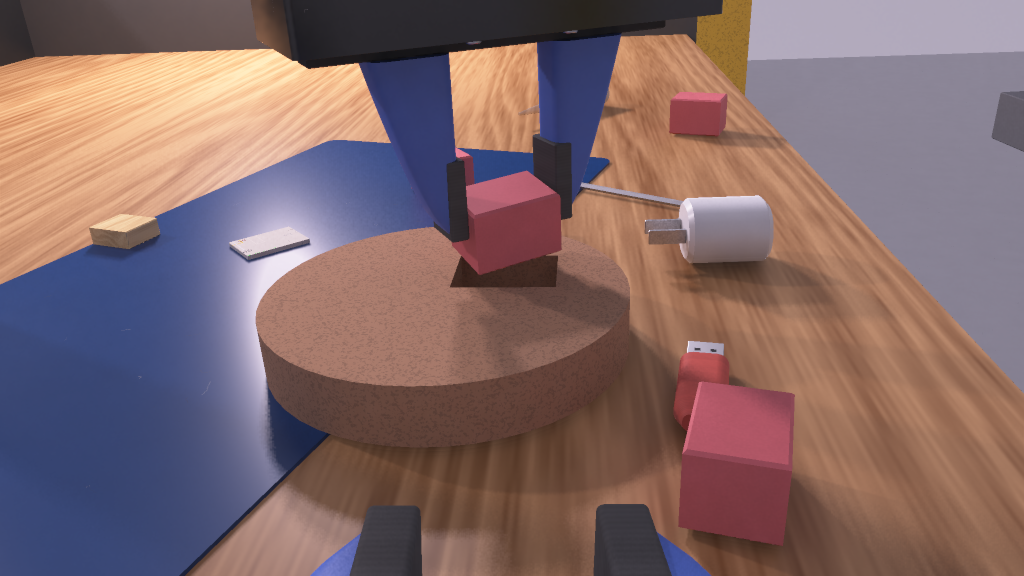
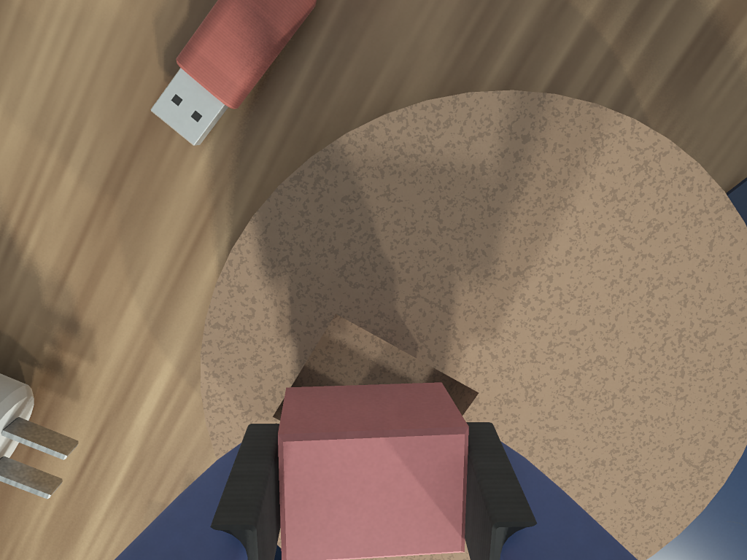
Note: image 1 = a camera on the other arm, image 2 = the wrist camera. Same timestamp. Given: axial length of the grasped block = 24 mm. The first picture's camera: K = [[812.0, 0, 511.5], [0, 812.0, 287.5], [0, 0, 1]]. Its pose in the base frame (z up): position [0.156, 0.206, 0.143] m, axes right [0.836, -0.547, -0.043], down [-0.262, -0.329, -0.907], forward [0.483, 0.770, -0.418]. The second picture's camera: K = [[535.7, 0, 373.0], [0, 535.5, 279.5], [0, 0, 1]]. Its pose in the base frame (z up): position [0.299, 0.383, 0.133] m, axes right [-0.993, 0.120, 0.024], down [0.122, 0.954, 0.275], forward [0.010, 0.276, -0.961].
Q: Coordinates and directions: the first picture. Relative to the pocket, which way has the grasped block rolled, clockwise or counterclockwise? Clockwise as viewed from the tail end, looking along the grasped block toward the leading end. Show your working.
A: Across its leading end, its midline runs from (467, 261) to (543, 238)
Matched to the pocket, that would run from (464, 250) to (548, 249)
So it's rolled about 31° counterclockwise
So: Counterclockwise

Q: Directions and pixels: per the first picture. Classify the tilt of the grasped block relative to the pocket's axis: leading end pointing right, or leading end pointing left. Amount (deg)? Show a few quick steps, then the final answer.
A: Leading end at (506, 249)
20 mm back along its center line: (502, 202)
If it were straight, that would be at (503, 199)
The difference has a component of 1.0 px left
At about 2.72 px/mm, that's 1.0 / 2.72 = 0.4 mm
Its tail end leans asin(0.4 / 20) = 1° that way, so its leading end points right
So: 1 degree right

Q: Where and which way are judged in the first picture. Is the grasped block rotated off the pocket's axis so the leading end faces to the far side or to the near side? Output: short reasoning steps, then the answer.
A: Leading end at (506, 249)
20 mm back along its center line: (502, 202)
If it were straight, that would be at (503, 199)
The difference has a component of 2.2 px to the near side
At about 0.87 px/mm, that's 2.2 / 0.87 = 2.5 mm
Its tail end leans asin(2.5 / 20) = 7° that way, so its leading end points to the far side
So: Far side

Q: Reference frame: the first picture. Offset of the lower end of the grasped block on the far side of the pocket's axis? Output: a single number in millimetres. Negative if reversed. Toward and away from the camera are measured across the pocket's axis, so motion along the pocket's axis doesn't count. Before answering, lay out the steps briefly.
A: The first picture: leading end at (506, 249), pocket at (505, 270)
The second picture: leading end at (364, 436), pocket at (375, 404)
Let g be the gap along the axis, d the offset away from the first picture's camera, and s the offset to the right in the first picture
s ≈ 0.5 mm
In the first picture it looks 7.9 mm out along the axis: 0.92 g + 0.4 d = 7.9
In the second picture it looks 6.8 mm out along the axis: 0.49 g + 0.77 d - 0.41 s = 6.8
Solving: g = 6.4 mm, d = 5.0 mm
So: 5.0
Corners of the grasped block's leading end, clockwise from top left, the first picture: (455, 248), (529, 226), (558, 251), (480, 274)
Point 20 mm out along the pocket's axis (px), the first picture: (503, 220)
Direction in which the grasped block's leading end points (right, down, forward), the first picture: [0.06, 0.85, 0.53]
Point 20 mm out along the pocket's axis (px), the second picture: (378, 455)
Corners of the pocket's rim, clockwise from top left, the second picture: (335, 313), (479, 392), (411, 487), (272, 416)
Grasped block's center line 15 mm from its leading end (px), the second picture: (370, 471)
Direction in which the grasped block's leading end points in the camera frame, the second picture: [-0.09, -0.17, 0.98]
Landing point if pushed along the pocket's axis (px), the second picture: (364, 421)
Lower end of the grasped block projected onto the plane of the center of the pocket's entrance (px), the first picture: (507, 265)
